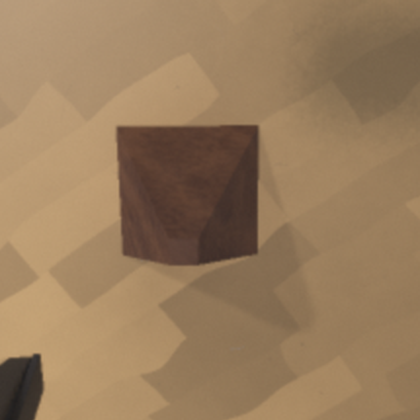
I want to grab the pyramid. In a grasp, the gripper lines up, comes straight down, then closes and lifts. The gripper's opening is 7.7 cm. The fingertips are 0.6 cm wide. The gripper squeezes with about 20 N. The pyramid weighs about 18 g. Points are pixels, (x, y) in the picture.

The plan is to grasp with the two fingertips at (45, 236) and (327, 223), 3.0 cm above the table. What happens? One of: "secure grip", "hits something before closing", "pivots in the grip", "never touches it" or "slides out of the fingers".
secure grip
